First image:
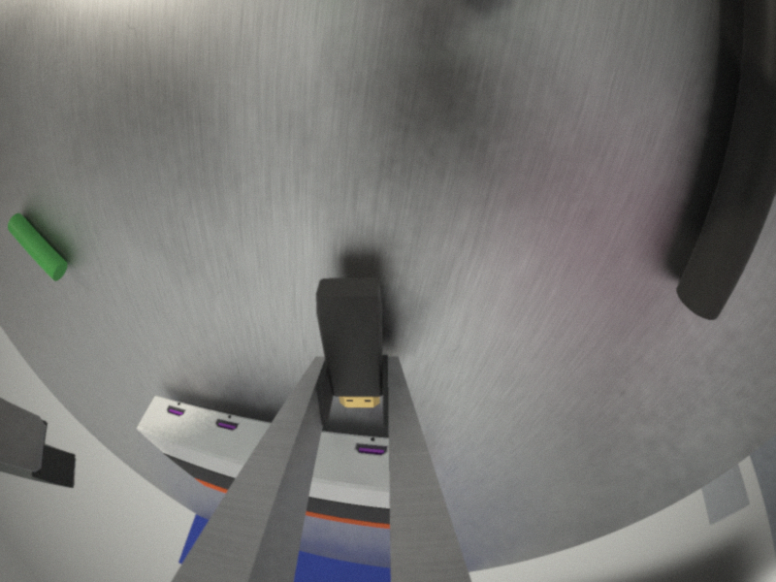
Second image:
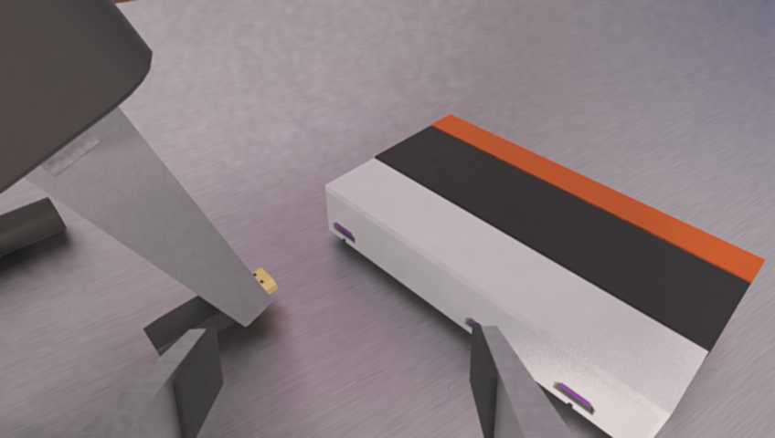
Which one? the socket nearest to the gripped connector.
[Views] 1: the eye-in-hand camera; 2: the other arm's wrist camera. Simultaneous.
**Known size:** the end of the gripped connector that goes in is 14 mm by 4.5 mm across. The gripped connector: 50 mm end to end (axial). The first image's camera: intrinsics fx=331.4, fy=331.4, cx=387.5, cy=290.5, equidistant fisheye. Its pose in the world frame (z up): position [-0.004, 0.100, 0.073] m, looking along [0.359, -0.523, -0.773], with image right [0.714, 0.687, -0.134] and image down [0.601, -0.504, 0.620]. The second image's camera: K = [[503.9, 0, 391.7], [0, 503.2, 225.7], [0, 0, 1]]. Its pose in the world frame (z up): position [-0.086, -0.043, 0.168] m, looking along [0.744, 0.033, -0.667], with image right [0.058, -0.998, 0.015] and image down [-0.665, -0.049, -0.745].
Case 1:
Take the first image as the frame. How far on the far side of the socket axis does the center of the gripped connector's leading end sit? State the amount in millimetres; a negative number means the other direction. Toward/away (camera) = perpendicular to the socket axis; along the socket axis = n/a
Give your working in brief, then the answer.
The first image: leading end at (359, 402), socket at (371, 449)
The second image: leading end at (268, 276), socket at (344, 231)
Let g be the gap along the axis, d the offset away from the first image's camera, and s the offset to the right in the first image
s ≈ 1.2 mm
In the first image it looks 17.2 mm out along the axis: 0.43 g + 0.9 d - 0.01 s = 17.2
In the second image it looks 36.5 mm out along the axis: 0.88 g + 0.2 d + 0.42 s = 36.5
Solving: g = 41.0 mm, d = -0.5 mm
Final answer: -0.5

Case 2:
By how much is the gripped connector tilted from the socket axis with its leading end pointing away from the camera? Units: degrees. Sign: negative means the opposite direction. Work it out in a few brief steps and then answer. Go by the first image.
Leading end at (359, 402)
30 mm back along its center line: (353, 342)
If it were straight, that would be at (344, 346)
The difference has a component of 1.5 px away from the camera
At about 2.48 px/mm, that's 1.5 / 2.48 = 0.6 mm
Its rear end leans asin(0.6 / 30) = 1° that way, so its leading end points toward the camera
Final answer: -1

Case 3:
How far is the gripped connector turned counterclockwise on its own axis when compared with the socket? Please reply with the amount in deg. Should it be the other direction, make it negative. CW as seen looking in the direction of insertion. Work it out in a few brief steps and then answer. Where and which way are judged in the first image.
Across its leading end, its midline runs from (340, 402) to (379, 402)
Matched to the socket, that would run from (340, 399) to (379, 404)
So it's rolled about 8° counterclockwise
Final answer: 8
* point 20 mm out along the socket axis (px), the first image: (364, 429)
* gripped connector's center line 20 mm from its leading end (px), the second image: (225, 302)
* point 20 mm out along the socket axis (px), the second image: (309, 253)
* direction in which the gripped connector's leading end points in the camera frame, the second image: [0.75, -0.47, 0.46]
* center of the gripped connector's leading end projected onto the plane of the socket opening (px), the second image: (342, 230)
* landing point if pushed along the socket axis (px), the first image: (373, 449)
